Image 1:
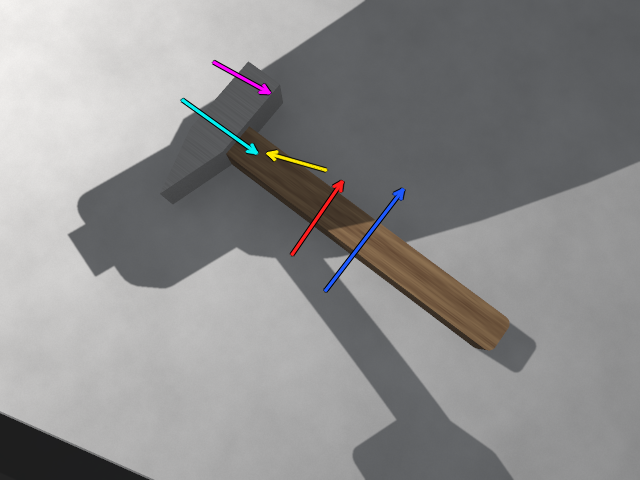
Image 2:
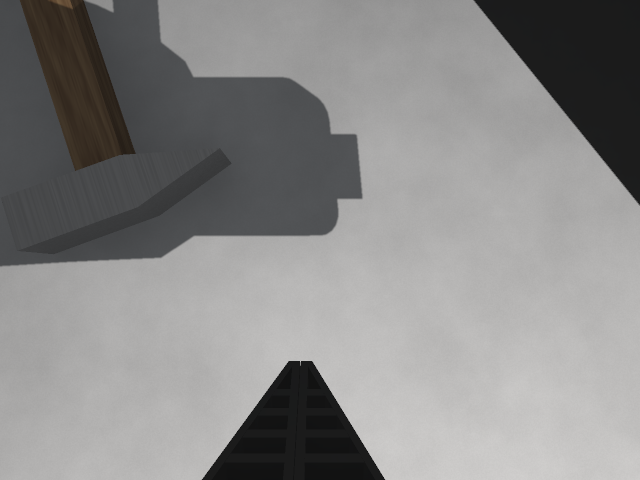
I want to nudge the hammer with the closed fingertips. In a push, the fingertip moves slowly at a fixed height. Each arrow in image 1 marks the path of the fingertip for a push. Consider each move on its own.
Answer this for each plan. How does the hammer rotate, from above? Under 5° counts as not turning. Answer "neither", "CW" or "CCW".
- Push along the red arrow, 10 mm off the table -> CCW
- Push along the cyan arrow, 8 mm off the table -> neither
